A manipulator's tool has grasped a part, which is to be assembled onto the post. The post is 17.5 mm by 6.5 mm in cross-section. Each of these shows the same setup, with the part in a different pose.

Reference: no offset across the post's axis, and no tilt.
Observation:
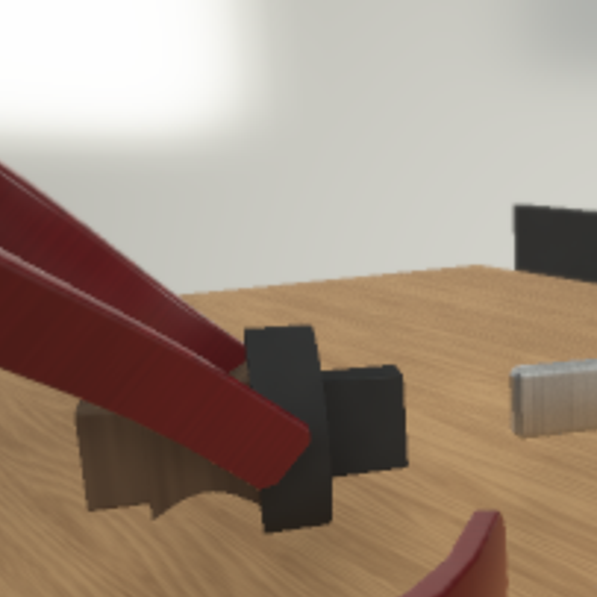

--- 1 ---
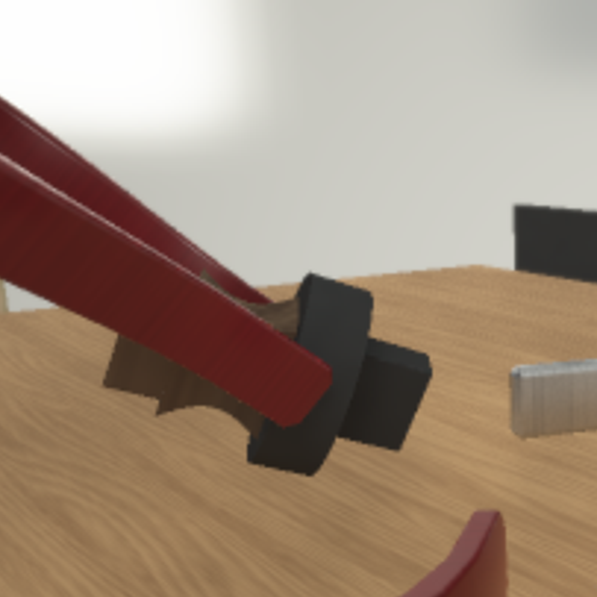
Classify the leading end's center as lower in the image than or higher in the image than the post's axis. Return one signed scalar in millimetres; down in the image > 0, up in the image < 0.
-3
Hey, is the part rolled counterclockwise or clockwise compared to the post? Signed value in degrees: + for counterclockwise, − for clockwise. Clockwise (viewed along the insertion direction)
-14
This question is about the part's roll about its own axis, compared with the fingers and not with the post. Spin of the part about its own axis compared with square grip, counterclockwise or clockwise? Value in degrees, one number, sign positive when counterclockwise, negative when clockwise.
-14
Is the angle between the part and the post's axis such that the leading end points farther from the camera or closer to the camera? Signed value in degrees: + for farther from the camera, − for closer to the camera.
5
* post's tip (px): (511,403)

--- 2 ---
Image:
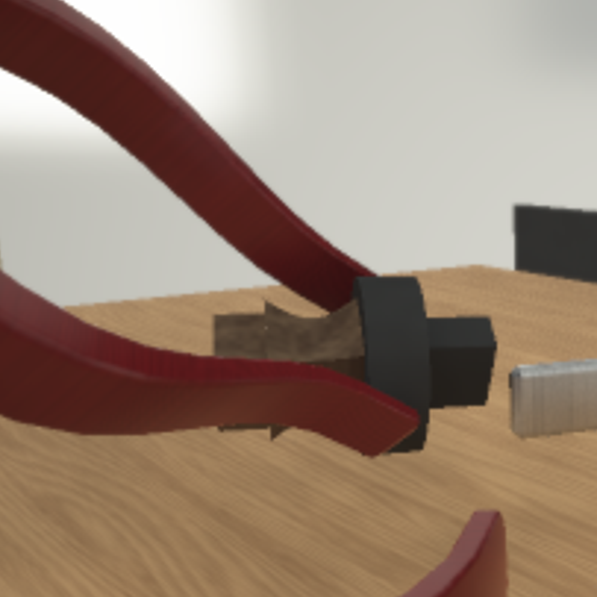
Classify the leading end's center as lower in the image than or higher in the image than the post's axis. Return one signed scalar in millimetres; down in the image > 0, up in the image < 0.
-11
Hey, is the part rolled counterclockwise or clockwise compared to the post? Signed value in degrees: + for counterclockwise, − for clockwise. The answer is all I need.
-33
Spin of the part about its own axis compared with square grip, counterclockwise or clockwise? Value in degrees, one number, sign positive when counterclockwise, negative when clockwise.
0
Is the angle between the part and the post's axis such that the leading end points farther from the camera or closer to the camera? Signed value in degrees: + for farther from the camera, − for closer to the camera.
-1
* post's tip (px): (511,403)

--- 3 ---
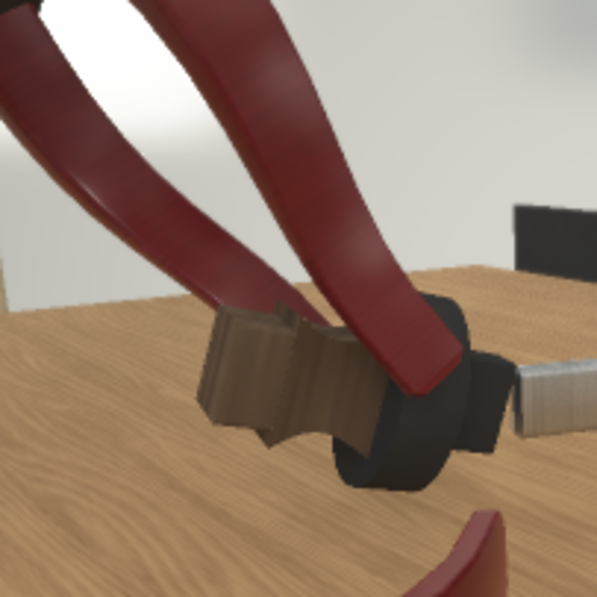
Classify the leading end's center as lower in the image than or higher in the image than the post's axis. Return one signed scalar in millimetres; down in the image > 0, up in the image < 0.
0
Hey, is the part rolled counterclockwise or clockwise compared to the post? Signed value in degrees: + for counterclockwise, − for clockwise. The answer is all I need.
-2
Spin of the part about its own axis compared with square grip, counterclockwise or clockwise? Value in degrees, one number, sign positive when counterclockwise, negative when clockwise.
-23
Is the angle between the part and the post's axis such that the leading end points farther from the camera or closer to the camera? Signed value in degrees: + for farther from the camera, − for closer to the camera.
15
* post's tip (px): (511,403)

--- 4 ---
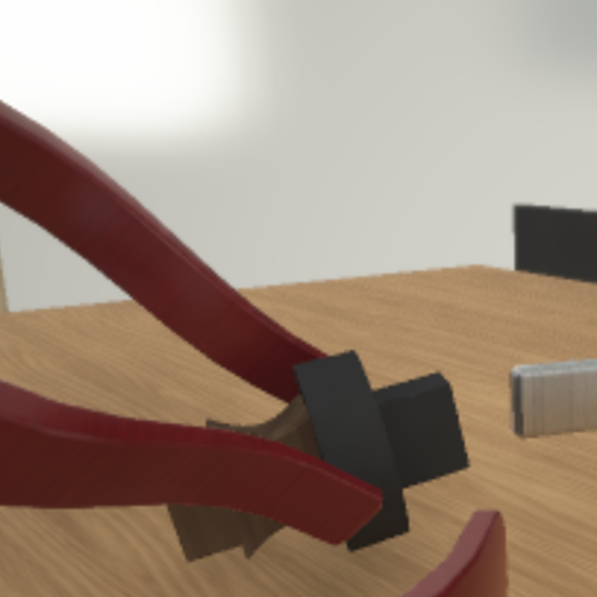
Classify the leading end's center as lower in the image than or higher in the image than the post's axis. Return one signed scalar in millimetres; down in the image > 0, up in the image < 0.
2
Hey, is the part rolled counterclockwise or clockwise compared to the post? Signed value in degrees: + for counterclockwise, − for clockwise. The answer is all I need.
-3
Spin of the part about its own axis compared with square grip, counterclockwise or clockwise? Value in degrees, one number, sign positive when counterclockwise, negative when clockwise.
18
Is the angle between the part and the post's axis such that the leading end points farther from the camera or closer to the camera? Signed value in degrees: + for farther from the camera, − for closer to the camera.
-2
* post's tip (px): (511,403)

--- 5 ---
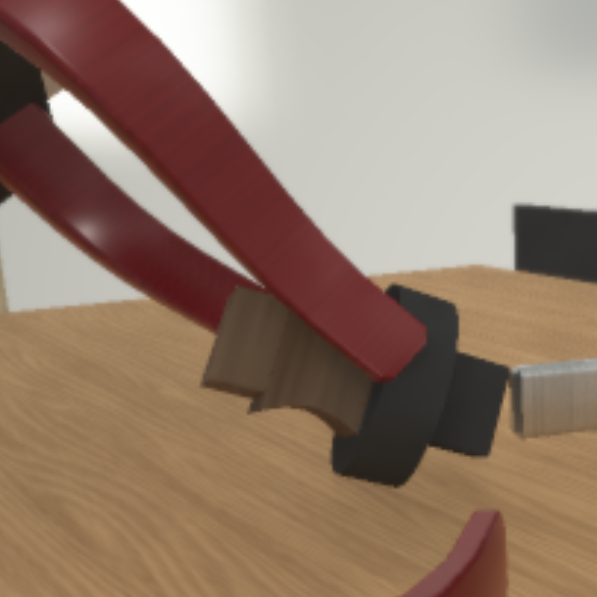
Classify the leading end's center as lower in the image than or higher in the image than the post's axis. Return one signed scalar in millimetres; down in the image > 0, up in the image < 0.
2
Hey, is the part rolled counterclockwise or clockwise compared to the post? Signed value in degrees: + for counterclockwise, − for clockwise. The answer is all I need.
18
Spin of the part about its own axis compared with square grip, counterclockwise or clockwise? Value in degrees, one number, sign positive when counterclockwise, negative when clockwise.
-9
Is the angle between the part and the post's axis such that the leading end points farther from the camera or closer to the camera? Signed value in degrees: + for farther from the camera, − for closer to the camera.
6
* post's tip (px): (511,403)

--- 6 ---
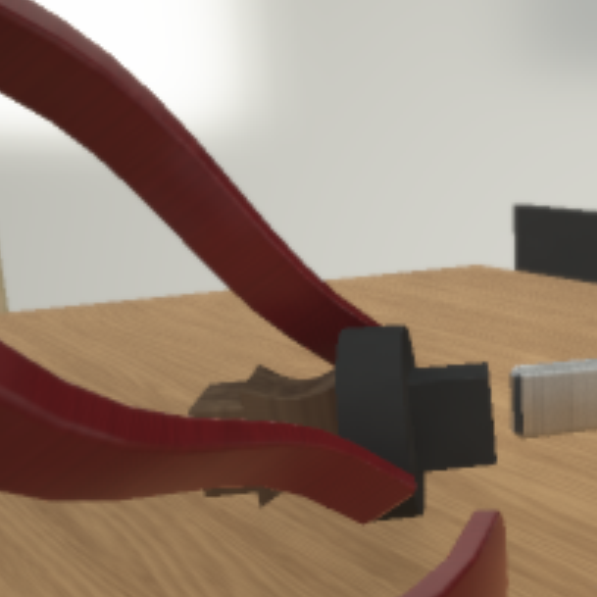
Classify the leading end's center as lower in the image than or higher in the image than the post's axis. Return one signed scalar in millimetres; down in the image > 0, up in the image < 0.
2
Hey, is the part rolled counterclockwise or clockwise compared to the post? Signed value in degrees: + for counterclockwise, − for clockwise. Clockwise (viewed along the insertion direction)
-4
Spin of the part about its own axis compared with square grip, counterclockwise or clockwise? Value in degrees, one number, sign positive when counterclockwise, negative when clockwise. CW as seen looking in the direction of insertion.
29
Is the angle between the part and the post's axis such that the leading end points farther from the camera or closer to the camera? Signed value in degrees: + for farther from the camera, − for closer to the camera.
-14
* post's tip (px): (511,403)

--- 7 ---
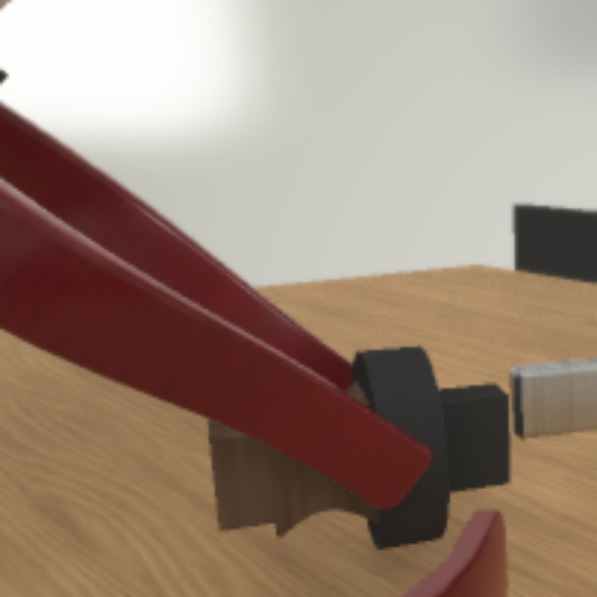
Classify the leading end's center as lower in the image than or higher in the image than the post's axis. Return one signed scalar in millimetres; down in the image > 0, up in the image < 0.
7
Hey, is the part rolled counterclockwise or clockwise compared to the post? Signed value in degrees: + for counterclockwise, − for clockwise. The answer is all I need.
-1
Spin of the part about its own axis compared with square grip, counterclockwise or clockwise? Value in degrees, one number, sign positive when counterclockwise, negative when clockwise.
0
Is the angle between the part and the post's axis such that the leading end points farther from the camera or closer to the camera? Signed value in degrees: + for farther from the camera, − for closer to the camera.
1
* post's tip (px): (511,403)
